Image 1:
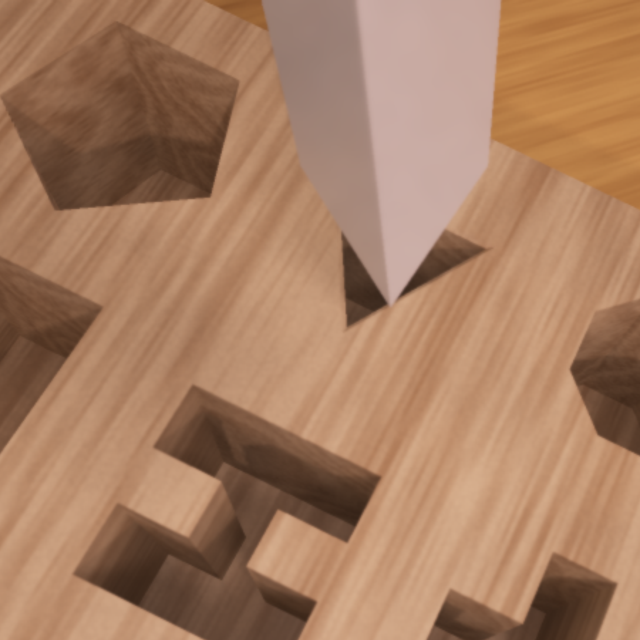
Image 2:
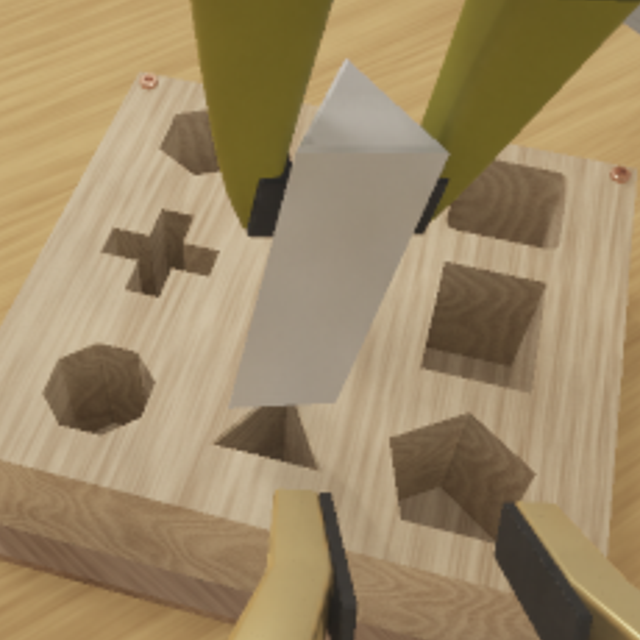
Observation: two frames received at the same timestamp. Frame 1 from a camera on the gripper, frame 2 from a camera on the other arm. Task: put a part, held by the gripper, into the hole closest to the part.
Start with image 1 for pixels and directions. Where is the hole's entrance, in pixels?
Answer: [391, 247]

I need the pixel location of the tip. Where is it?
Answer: [393, 214]

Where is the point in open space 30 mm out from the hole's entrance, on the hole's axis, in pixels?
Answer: [409, 131]

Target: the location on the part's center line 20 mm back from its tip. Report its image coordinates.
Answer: [384, 116]

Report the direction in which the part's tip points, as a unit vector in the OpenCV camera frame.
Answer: [0.00, 0.38, 0.93]

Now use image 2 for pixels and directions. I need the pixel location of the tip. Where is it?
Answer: [276, 380]

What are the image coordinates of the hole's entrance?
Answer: [273, 430]

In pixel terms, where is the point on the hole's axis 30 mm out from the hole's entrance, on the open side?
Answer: [278, 365]

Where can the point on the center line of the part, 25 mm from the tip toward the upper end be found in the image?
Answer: [295, 323]

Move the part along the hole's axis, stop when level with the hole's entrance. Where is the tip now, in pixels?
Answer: [274, 415]

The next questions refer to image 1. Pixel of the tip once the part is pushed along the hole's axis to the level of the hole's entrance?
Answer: [385, 271]

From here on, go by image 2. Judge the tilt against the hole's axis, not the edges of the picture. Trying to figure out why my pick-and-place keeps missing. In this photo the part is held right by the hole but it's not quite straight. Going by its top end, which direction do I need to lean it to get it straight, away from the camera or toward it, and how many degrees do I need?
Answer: Away from the camera, 2°

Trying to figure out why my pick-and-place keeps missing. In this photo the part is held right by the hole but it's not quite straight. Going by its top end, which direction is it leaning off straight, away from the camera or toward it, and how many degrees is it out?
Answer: Toward the camera, 2°

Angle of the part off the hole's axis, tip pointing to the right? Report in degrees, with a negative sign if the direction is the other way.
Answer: -8

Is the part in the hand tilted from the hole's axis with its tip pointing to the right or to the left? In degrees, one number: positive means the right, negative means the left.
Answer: -8

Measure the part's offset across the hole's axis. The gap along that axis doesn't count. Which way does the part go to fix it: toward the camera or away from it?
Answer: Toward the camera, 5 mm.

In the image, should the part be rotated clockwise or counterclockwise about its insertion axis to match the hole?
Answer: clockwise
